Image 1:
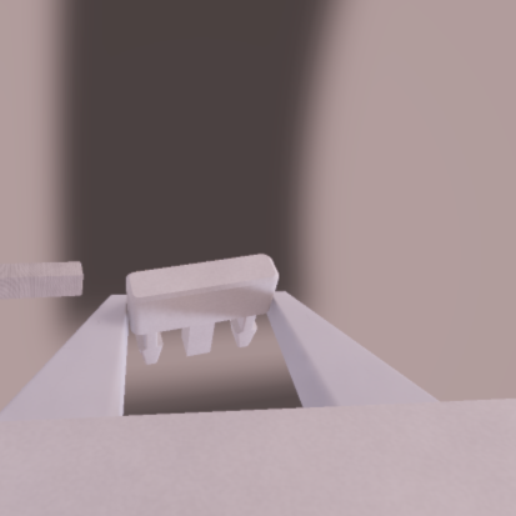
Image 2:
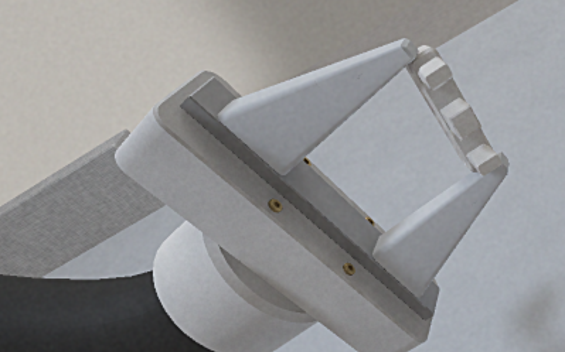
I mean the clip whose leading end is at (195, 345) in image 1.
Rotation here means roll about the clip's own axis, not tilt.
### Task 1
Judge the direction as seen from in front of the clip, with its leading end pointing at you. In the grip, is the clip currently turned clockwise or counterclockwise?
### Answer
Clockwise
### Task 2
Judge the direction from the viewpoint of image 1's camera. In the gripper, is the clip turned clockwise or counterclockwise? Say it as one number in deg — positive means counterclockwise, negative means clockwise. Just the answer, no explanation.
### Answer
10
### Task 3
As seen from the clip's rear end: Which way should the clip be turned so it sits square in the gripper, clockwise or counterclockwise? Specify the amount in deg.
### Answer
Clockwise, 10 deg
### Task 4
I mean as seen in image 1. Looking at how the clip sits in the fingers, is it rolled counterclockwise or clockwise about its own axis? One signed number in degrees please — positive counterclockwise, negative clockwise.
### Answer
10
